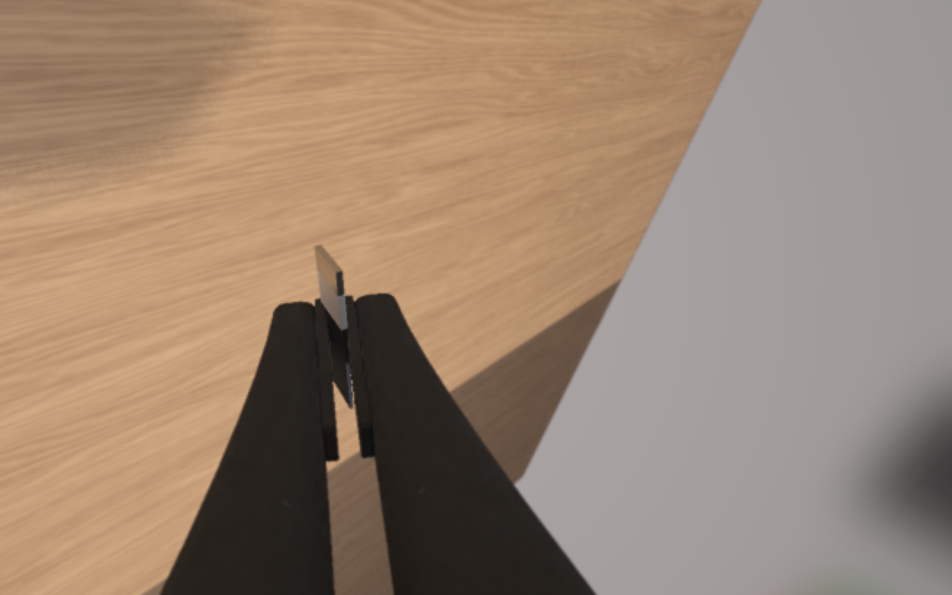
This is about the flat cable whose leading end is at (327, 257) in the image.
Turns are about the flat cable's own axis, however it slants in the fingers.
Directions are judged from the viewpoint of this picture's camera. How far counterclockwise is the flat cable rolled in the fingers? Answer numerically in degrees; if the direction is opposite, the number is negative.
19

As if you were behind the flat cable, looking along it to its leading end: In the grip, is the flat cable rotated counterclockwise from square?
No

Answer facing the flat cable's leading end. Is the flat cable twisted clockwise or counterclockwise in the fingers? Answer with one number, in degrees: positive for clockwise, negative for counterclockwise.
-19

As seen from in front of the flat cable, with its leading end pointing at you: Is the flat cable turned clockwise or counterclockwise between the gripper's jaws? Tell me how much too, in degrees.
Counterclockwise, 19°
